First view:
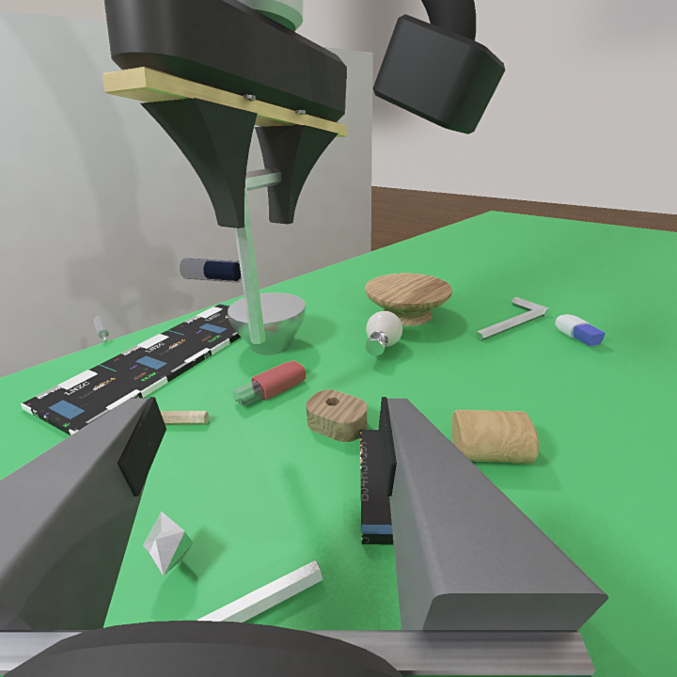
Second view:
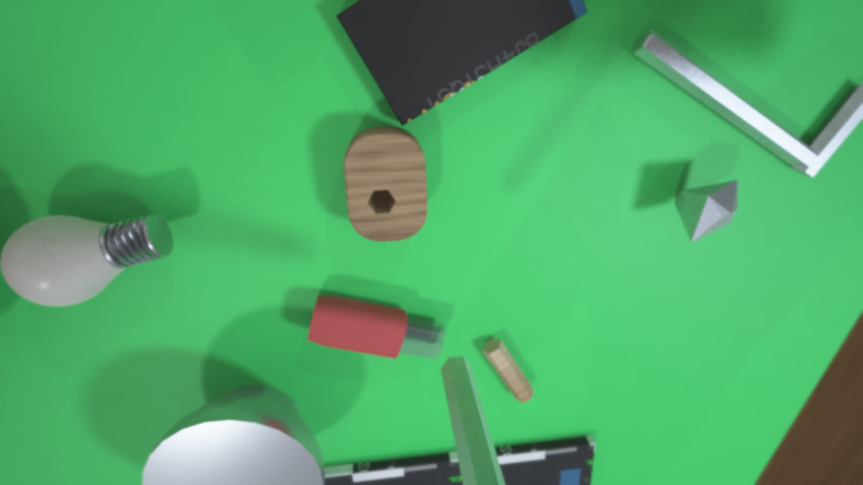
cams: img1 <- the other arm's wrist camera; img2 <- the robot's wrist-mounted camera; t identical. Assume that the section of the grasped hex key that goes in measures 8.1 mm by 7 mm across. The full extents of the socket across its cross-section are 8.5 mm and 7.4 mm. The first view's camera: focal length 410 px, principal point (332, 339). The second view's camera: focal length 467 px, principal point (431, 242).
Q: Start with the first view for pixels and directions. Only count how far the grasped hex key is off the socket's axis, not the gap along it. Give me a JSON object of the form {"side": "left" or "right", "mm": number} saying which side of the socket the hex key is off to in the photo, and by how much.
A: {"side": "left", "mm": 38.0}
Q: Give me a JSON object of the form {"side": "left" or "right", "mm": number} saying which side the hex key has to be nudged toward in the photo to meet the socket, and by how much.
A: {"side": "right", "mm": 38.0}
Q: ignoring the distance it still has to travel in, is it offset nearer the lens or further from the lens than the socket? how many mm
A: further from the lens, 8.4 mm
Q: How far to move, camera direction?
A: 8.4 mm toward the camera.
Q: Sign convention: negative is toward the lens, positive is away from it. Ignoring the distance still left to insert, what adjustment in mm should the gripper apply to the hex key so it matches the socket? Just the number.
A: -8.4
